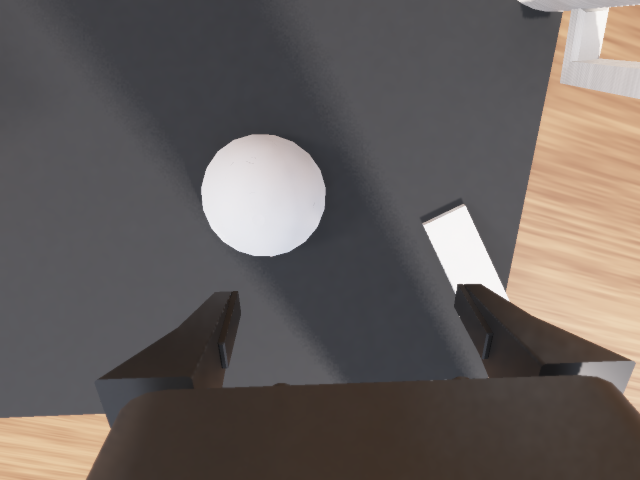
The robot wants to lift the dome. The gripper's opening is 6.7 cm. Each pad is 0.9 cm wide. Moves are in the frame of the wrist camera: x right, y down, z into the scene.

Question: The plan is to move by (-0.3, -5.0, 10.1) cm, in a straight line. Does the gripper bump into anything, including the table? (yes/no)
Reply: yes

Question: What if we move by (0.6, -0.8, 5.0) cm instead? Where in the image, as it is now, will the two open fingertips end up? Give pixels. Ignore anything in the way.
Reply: (277, 265) and (432, 260)

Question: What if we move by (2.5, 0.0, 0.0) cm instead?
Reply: (319, 302) and (534, 294)

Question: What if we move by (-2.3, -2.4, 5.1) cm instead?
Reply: (210, 229) and (364, 224)

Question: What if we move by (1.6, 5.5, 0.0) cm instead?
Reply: (292, 478) and (506, 469)

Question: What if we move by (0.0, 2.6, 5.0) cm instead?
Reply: (262, 345) and (417, 339)

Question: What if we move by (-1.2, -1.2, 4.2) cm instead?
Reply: (231, 257) and (393, 252)

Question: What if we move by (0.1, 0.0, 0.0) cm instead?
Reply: (244, 302) and (459, 294)
